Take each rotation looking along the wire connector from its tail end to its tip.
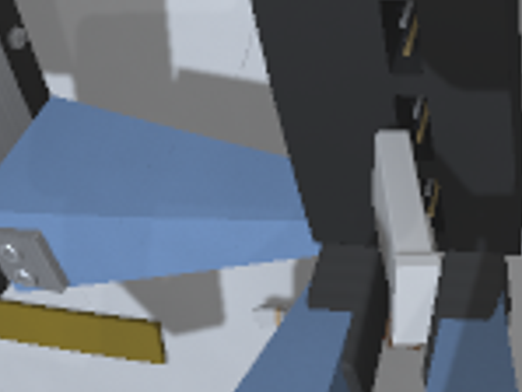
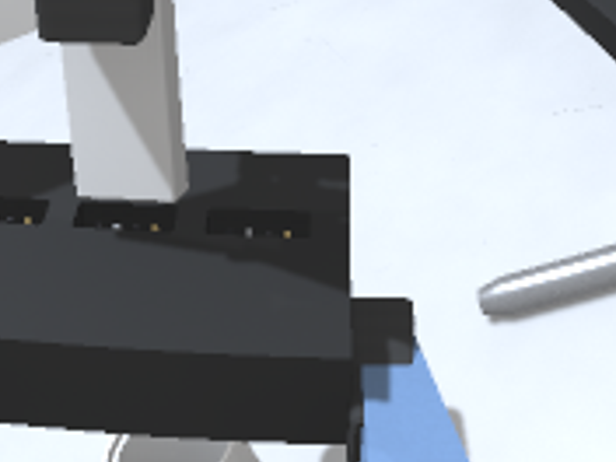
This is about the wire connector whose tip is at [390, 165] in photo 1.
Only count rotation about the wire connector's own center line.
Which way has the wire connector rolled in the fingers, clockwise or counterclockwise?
Clockwise
